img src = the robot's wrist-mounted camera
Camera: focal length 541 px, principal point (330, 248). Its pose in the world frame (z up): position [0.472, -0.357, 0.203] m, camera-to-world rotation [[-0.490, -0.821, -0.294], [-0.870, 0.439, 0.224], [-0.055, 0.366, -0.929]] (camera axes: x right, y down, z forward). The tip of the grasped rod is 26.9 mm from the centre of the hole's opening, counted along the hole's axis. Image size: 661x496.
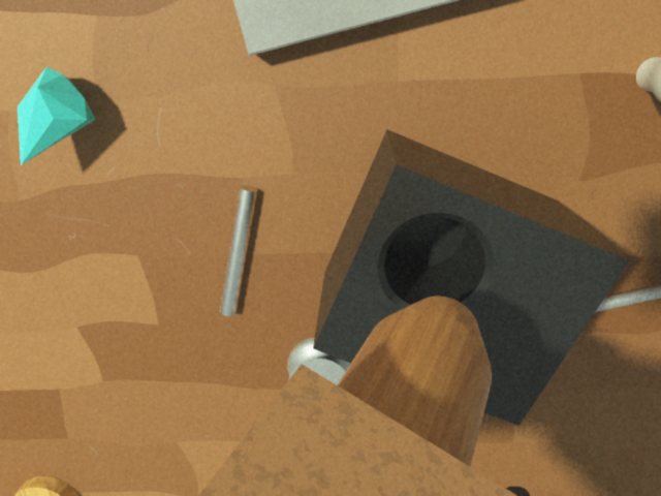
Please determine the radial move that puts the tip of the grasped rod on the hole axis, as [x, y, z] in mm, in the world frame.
[3.0, -3.2, 0.0]

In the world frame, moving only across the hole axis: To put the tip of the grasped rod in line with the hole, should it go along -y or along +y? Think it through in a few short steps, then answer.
Move right ≈ 2.5 mm, along [-0.19, -0.98, 0.00]
Move to the far side ≈ -3.6 mm, along [-0.98, 0.19, 0.00]
y: 2.5 × -0.98 + -3.6 × 0.19 = -3.1 mm
=> -y

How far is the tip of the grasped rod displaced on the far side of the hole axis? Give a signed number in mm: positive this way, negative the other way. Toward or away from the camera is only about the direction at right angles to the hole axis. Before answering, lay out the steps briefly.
Tip at (442, 327), hole at (435, 267)
Gap along the axis ≈ 26.9 mm
Pushed straight in, it lands at (429, 280)
Its miss has a component of 11.3 px to the far side
Scale that way ≈ 3.15 px/mm
Offset = 11.3 / 3.15 = 3.6 mm
=> 3.6

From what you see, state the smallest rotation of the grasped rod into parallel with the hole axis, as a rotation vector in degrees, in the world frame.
[19, -7, 0]

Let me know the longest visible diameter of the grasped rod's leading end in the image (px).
72

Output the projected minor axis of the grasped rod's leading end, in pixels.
58

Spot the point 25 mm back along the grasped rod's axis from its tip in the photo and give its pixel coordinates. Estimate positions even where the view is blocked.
(415, 389)

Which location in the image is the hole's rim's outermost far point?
(447, 310)

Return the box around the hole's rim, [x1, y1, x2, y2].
[384, 219, 486, 312]

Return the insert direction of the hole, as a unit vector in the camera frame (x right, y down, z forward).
[0.05, -0.37, 0.93]

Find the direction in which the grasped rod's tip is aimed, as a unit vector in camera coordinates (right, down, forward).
[0.39, -0.38, 0.83]

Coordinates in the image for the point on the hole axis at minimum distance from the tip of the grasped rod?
(449, 312)

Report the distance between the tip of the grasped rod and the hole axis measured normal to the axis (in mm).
4.4
